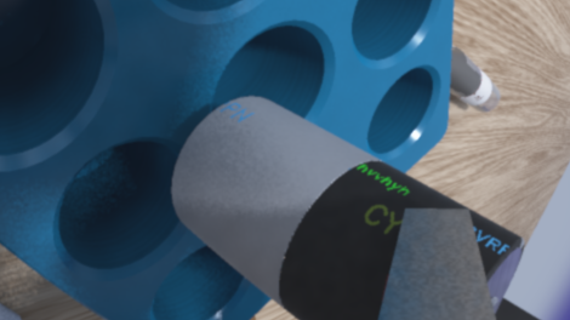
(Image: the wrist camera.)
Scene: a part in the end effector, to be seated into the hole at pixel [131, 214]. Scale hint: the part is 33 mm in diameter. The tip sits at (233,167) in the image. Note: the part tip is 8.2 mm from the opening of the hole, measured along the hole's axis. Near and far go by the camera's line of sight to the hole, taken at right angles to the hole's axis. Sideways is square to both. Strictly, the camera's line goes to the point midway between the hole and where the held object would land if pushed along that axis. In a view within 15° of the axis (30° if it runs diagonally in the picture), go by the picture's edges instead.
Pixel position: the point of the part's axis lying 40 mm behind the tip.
(375,262)

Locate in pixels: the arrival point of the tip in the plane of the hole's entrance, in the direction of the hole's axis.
(214,149)

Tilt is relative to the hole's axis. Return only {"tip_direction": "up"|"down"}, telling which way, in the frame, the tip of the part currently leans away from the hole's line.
{"tip_direction": "down"}

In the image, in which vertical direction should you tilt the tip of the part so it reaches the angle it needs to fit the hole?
Up

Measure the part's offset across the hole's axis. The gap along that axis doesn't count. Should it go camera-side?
Yes.

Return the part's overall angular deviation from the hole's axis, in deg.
6 deg
